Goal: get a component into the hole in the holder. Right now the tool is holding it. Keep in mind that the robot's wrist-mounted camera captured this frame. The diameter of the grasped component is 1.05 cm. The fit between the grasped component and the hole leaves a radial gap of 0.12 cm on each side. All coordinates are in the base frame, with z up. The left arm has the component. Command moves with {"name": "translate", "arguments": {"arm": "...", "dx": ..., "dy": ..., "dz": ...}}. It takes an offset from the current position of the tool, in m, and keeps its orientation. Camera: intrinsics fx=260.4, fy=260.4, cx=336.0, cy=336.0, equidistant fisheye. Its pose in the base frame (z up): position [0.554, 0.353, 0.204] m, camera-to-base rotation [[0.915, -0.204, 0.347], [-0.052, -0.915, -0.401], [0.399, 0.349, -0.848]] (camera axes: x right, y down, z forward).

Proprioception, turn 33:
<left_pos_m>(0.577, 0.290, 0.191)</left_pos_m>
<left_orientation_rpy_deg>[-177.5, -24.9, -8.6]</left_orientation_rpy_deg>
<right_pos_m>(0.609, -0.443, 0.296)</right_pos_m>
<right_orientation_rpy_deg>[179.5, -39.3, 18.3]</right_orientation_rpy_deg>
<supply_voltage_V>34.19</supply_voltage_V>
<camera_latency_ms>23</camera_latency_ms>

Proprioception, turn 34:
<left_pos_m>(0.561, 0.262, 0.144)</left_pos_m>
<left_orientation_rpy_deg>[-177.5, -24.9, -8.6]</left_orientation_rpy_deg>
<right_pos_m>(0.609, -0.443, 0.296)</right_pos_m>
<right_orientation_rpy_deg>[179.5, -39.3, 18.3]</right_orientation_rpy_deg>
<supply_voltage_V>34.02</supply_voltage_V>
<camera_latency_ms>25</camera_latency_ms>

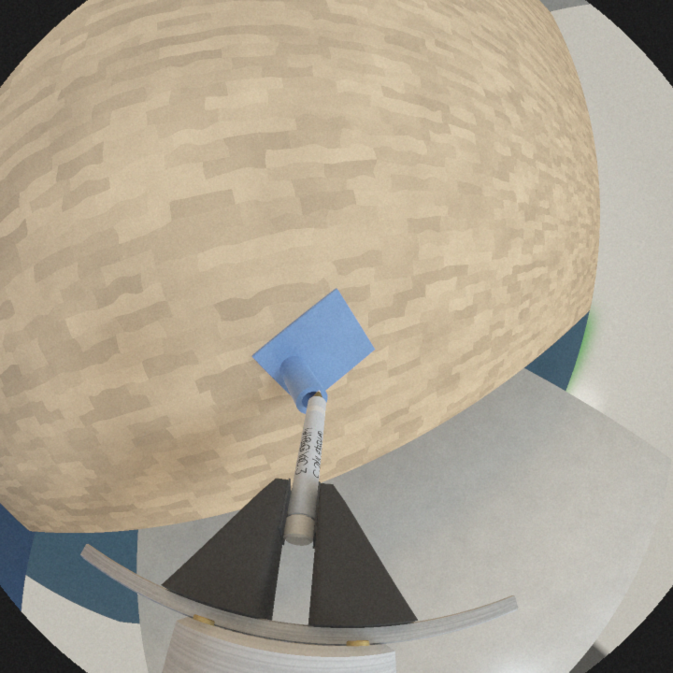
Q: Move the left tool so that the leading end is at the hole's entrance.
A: {"name": "translate", "arguments": {"arm": "left", "dx": -0.005, "dy": -0.007, "dz": -0.001}}
